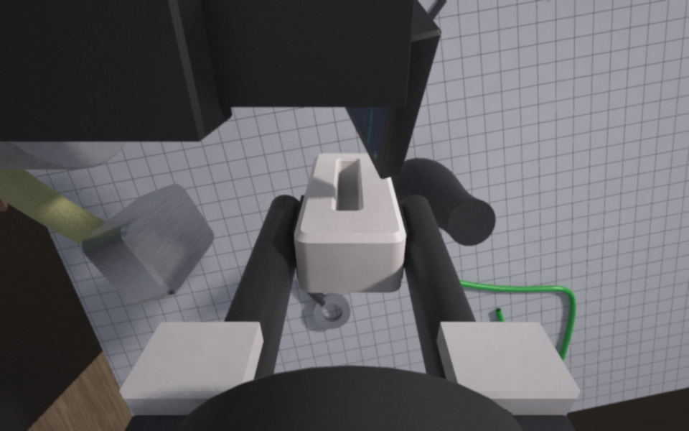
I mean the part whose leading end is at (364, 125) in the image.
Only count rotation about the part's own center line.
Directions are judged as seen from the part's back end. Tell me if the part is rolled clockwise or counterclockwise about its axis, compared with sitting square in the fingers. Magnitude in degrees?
counterclockwise, 22 degrees

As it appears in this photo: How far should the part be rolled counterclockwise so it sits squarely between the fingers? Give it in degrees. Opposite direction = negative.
-22
